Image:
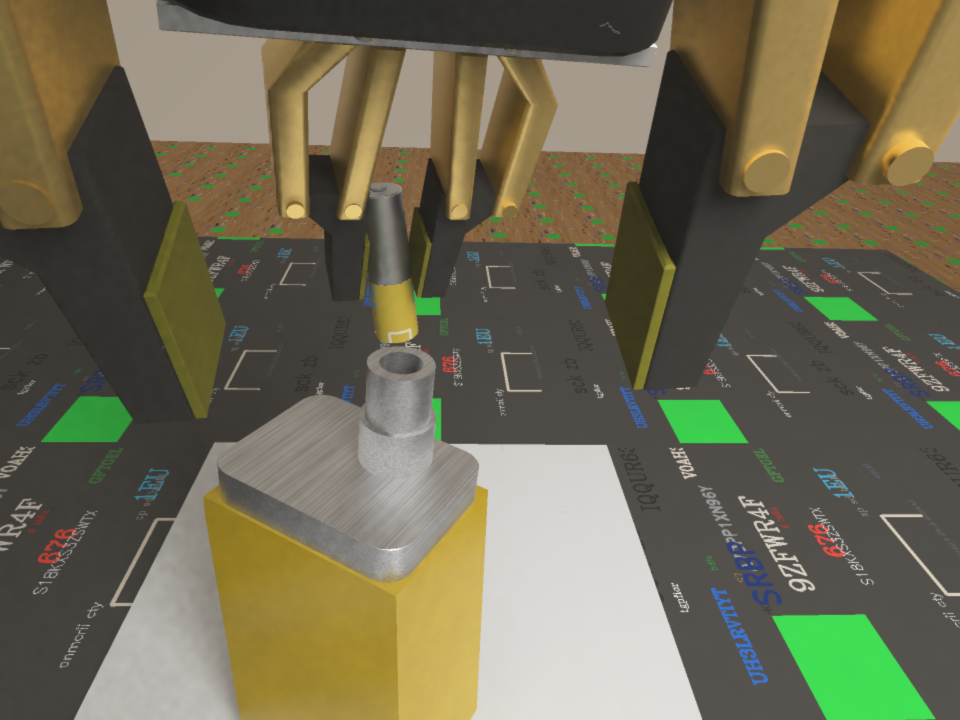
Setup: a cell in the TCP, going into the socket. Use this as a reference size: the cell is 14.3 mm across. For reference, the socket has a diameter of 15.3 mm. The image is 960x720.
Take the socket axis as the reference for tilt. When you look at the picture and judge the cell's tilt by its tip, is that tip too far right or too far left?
The tip is too far right.

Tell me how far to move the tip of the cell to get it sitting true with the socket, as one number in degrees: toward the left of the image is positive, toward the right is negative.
9°

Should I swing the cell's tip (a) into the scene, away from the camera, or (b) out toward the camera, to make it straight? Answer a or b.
b

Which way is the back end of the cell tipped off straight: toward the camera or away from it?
The back end is tipped toward the camera.

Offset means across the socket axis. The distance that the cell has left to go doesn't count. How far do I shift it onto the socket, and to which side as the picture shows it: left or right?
2.0 mm to the right

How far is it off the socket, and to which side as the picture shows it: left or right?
2.0 mm to the left

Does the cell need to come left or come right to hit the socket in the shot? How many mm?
Right, 2.0 mm
